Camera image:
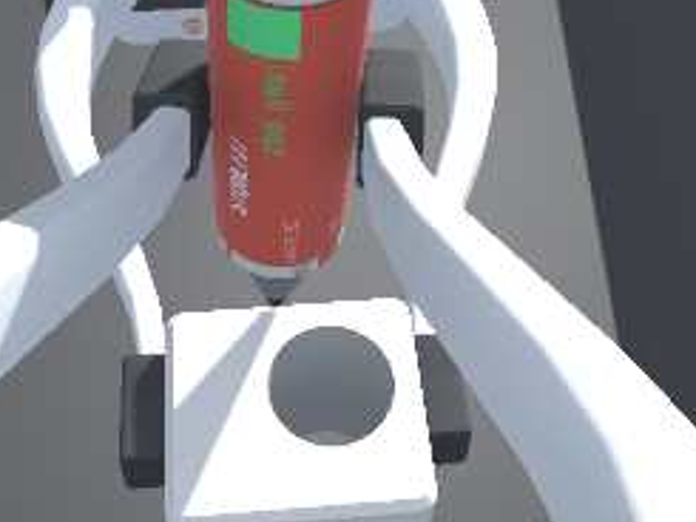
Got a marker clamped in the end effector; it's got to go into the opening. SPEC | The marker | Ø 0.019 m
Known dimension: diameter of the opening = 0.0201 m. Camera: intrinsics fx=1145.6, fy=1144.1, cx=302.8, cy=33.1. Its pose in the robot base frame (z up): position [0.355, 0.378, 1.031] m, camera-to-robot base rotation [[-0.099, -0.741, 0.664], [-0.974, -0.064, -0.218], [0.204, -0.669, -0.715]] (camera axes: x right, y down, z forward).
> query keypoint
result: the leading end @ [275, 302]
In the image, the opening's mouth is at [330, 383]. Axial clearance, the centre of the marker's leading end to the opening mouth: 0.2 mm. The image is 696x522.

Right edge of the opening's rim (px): [394, 383]

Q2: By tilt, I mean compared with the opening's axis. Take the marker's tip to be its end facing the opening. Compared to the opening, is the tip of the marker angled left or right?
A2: Left.

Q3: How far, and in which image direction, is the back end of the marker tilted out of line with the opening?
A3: 2° to the right
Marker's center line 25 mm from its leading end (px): [279, 224]

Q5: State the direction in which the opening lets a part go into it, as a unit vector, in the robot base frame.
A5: [0.00, -0.21, -0.98]

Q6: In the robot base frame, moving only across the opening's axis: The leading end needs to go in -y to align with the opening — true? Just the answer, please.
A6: Yes

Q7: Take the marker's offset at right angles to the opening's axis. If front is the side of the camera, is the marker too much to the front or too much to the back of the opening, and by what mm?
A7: Too much to the back, 14.1 mm.

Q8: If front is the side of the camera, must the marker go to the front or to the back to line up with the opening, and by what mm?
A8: To the front, 14.1 mm.

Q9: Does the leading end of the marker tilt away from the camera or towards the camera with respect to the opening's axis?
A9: Away

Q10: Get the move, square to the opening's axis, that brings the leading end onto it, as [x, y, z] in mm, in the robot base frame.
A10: [-14.9, -7.3, 1.5]
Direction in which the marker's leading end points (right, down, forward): [-0.04, 0.64, 0.76]
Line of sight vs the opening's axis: 25°
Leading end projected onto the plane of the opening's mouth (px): [275, 303]
